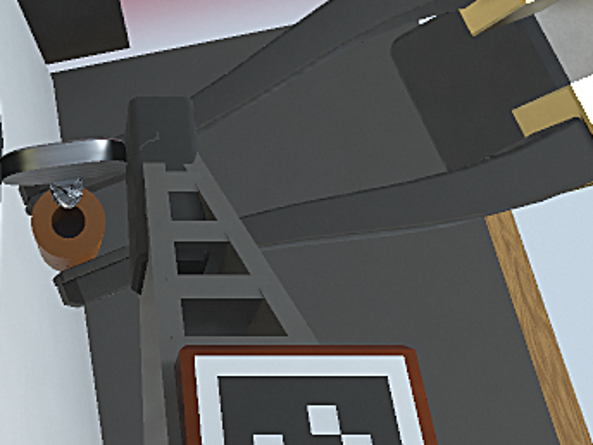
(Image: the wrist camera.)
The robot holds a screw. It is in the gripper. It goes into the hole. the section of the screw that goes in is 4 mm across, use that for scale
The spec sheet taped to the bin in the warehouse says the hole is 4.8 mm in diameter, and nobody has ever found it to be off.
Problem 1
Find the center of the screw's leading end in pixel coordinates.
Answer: (66, 192)
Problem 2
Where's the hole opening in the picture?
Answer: (68, 221)
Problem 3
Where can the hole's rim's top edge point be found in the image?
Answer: (68, 204)
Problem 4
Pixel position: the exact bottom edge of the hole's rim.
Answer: (68, 238)
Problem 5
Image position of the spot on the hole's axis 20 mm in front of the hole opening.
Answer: (67, 196)
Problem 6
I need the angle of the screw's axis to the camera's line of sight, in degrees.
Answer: 9°
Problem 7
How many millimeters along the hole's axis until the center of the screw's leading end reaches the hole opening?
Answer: Can't tell exactly when looking along the axis: about 8 to 20 mm. A look from the side would help.
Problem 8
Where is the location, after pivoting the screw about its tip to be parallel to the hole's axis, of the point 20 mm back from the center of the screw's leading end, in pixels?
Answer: (65, 157)
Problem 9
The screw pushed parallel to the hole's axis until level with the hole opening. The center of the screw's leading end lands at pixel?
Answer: (67, 206)
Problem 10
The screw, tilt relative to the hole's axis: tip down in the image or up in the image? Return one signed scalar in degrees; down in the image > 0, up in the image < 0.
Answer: -1
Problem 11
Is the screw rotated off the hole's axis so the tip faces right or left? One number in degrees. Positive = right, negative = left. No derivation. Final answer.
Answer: 1
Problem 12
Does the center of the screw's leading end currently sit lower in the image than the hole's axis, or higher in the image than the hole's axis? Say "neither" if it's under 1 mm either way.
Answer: Higher
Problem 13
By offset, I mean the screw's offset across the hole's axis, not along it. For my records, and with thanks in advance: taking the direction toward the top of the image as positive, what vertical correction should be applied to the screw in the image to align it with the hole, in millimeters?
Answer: -2 mm
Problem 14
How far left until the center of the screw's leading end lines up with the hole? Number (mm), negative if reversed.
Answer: 0
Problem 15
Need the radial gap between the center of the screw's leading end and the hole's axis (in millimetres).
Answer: 2 mm
